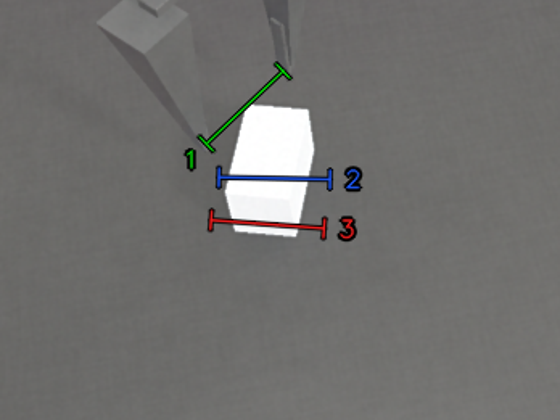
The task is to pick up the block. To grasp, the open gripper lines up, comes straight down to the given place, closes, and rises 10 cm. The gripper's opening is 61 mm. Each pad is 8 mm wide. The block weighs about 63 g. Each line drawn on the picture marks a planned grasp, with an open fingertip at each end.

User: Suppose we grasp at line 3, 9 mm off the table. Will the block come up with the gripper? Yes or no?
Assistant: Yes
